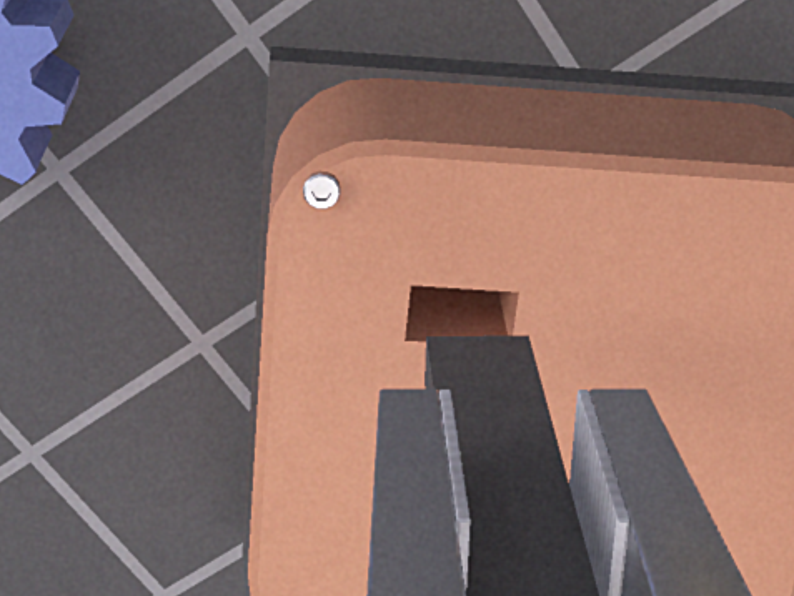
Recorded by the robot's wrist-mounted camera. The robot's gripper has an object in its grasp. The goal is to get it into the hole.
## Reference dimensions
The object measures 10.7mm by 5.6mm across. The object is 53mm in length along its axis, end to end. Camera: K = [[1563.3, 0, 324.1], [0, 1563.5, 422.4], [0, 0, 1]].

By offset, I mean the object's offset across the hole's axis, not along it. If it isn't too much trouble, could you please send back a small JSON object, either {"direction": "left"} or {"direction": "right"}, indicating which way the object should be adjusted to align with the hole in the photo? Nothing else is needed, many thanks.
{"direction": "left"}

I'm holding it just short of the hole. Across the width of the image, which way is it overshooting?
To the right.

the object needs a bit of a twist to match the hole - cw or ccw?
cw

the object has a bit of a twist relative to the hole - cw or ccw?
ccw

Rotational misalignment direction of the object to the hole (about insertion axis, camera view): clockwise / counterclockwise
counterclockwise
